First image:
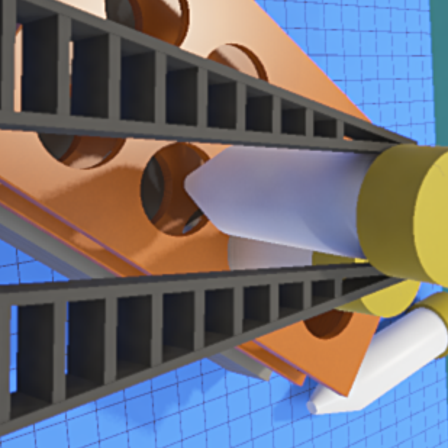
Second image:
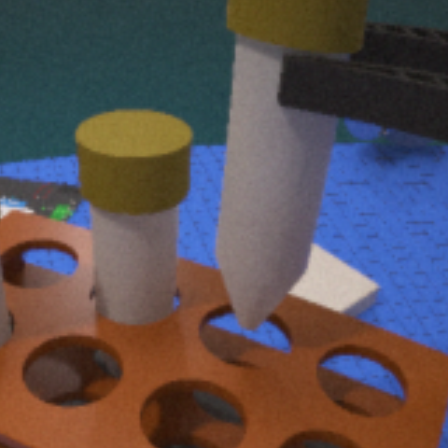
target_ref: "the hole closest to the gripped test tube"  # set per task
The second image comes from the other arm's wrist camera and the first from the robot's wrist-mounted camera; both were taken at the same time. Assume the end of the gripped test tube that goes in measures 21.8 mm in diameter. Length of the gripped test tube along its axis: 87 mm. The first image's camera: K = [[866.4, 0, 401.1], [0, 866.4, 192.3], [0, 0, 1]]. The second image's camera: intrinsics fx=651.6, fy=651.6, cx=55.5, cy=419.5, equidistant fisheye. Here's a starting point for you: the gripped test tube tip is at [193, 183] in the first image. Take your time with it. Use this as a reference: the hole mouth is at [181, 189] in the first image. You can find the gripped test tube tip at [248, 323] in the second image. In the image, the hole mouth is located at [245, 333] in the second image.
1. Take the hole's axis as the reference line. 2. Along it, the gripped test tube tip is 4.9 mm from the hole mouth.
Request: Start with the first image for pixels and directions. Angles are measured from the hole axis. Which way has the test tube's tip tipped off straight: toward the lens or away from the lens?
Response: Away from the lens, by 2°.
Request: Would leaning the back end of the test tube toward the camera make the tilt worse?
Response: Yes
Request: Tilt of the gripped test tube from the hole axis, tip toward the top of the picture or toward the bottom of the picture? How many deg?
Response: up, 3 degrees
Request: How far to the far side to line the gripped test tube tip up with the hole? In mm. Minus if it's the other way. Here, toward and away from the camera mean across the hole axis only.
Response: 0
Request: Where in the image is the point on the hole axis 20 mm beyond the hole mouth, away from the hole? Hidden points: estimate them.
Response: [231, 191]
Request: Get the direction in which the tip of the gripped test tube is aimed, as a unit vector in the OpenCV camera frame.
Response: [-0.73, -0.08, 0.67]
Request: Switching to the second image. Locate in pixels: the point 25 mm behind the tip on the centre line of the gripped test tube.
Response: [264, 237]
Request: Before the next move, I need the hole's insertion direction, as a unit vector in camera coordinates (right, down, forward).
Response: [0.08, 0.64, 0.76]
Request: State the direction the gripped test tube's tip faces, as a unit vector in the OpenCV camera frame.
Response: [0.04, 0.68, 0.73]
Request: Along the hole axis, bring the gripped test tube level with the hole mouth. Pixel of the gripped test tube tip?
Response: [246, 338]
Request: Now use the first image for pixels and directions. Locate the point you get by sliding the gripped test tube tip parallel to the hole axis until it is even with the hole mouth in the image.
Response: [182, 183]
